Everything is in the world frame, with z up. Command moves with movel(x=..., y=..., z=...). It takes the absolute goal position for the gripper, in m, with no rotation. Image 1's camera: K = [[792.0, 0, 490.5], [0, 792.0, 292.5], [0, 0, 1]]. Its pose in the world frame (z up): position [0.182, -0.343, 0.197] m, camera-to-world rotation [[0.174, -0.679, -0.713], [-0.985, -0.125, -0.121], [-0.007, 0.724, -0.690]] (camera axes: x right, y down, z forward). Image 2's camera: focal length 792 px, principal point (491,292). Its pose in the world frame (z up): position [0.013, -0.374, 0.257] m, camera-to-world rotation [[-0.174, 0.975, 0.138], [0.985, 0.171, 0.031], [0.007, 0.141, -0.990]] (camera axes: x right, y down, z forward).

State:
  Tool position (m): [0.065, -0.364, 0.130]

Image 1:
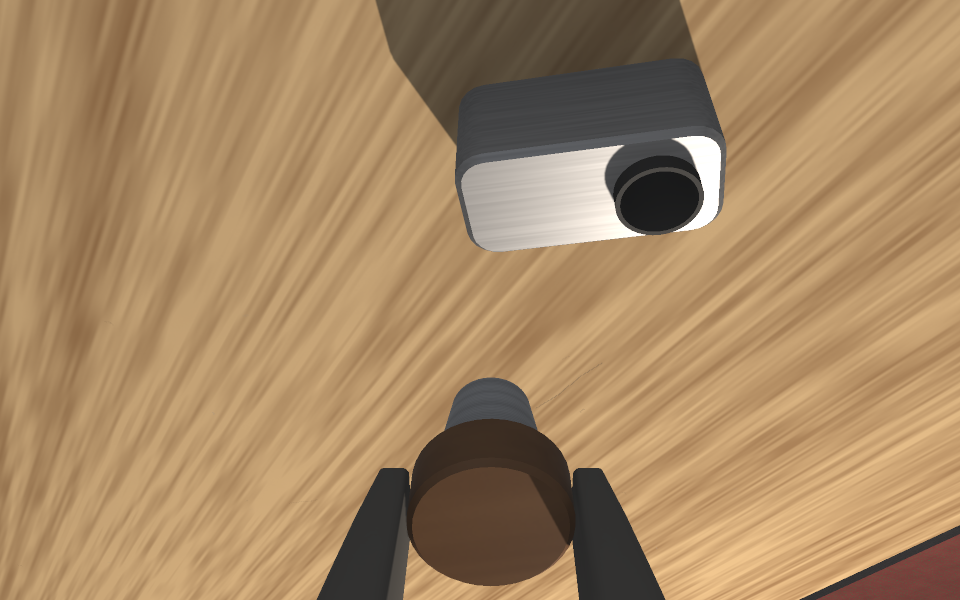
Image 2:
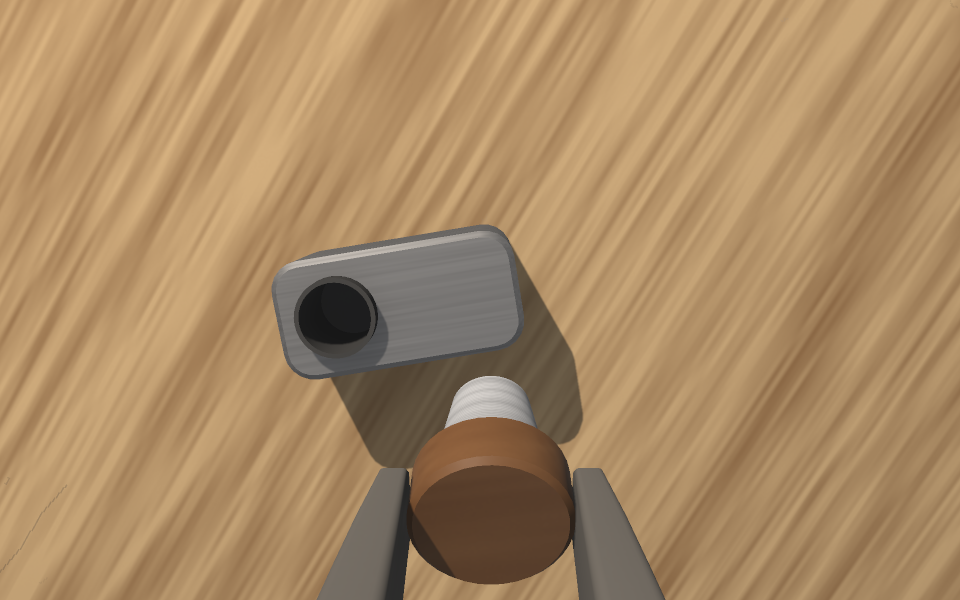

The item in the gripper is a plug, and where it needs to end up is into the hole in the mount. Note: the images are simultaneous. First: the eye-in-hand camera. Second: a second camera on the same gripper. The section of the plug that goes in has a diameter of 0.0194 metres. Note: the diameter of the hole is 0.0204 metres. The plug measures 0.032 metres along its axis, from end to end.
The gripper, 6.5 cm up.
movel(x=0.065, y=-0.364, z=0.195)
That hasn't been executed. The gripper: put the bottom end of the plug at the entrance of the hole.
movel(x=0.067, y=-0.408, z=0.060)
